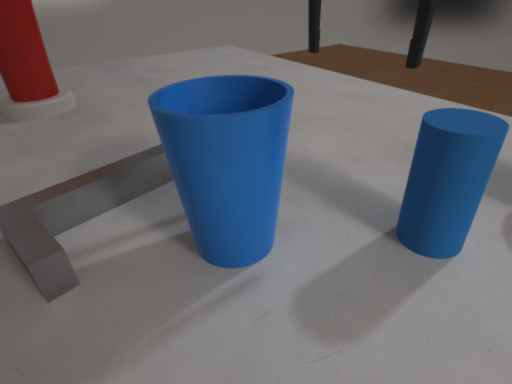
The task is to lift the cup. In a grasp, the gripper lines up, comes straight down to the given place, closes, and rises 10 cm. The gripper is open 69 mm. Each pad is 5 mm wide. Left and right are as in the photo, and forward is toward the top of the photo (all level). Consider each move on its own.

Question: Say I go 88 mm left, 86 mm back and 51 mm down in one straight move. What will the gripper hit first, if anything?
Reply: The cup

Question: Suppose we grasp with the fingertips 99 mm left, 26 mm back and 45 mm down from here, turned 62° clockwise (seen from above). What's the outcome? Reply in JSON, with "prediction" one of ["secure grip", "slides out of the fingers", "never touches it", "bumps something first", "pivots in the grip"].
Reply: {"prediction": "bumps something first"}

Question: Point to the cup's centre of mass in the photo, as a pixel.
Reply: (229, 179)

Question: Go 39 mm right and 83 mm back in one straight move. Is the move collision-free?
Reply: Yes
